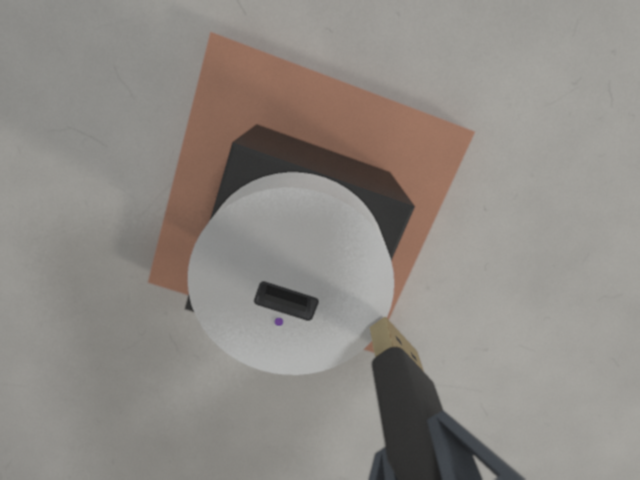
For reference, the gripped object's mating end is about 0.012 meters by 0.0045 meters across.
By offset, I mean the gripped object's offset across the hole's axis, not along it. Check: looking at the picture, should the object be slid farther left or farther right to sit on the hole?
Farther left
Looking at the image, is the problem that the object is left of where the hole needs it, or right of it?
It's right of it.
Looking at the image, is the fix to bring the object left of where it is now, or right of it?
The fix is to bring it left.
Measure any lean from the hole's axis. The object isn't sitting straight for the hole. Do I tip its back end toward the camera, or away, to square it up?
Toward
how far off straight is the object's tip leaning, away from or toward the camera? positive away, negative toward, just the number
-1.6°
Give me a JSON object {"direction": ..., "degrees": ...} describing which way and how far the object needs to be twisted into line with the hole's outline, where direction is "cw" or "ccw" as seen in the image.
{"direction": "ccw", "degrees": 30.1}
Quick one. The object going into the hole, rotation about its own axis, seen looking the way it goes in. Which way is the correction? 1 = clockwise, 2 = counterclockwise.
2
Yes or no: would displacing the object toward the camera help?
Yes
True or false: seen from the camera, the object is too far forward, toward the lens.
False
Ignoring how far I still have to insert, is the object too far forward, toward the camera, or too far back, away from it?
It's too far back.
